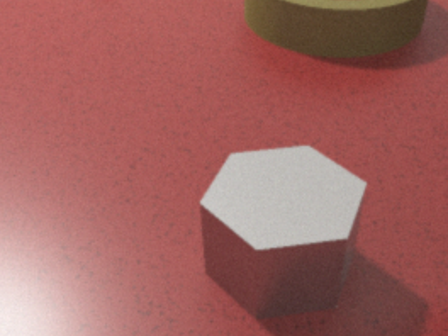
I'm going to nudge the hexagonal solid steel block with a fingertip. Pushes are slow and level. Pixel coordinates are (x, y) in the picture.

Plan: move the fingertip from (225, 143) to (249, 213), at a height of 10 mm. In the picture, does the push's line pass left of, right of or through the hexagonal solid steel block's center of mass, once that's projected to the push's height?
Left of it

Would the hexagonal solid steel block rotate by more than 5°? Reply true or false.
true
